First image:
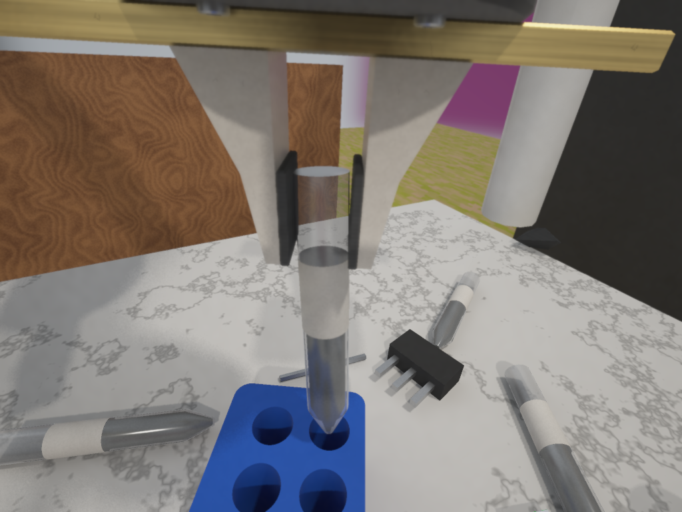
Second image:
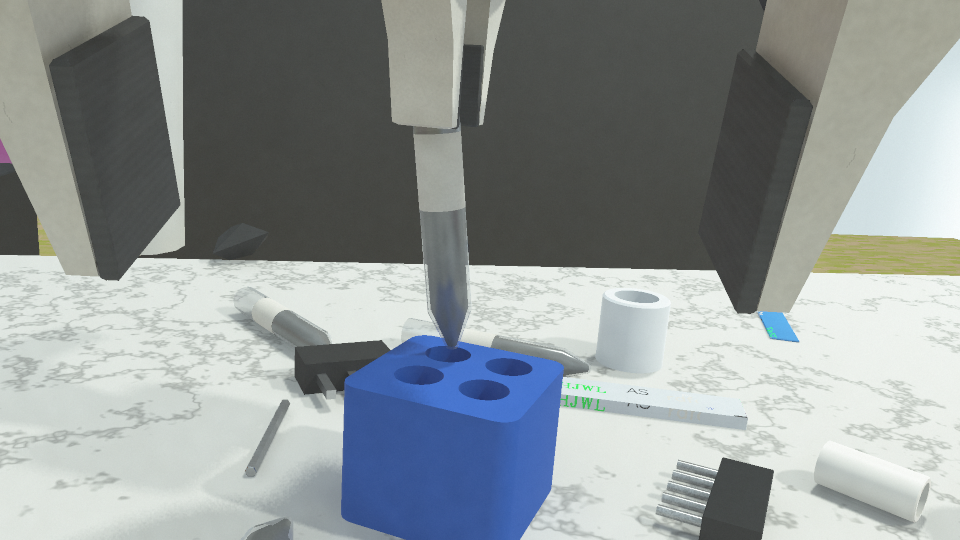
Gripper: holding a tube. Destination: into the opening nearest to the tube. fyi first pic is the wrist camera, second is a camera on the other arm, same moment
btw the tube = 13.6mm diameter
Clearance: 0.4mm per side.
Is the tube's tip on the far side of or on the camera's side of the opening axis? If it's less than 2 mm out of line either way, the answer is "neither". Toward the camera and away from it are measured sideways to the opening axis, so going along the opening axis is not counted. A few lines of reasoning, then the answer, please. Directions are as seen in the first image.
The first image: tip at (328, 429), opening at (329, 430)
The second image: tip at (452, 347), opening at (448, 353)
Let g be the gap along the axis, d the offset away from the first image's camera, and s the offset to the right in the first image
s ≈ -0.2 mm
In the first image it looks 0.1 mm out along the axis: 0.52 g + 0.85 d = 0.1
In the second image it looks 2.0 mm out along the axis: 0.94 g + 0.12 d + 0.33 s = 2.0
Solving: g = 2.4 mm, d = -1.3 mm
Answer: neither

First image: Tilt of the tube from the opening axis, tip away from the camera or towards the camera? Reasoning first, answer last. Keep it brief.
If it were straight, the tube would be seen about 32° from end-on
It's seen about 38° from end-on
Its top leans 38 - 32 = 6° away from the camera, so its tip points towards the camera
Answer: towards

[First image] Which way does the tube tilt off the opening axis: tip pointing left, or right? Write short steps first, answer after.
Tip at (328, 429)
50 mm back along its center line: (325, 306)
If it were straight, that would be at (334, 319)
The difference has a component of 10.1 px left
At about 3.61 px/mm, that's 10.1 / 3.61 = 2.8 mm
Its top leans asin(2.8 / 50) = 3° that way, so its tip points right
Answer: right
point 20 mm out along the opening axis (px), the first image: (331, 393)
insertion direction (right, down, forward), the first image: [-0.05, 0.86, 0.51]
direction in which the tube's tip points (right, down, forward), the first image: [0.01, 0.91, 0.41]
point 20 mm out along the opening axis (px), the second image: (451, 292)
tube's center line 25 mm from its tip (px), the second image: (446, 269)
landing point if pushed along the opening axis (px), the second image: (451, 354)
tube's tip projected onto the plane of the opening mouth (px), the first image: (328, 433)
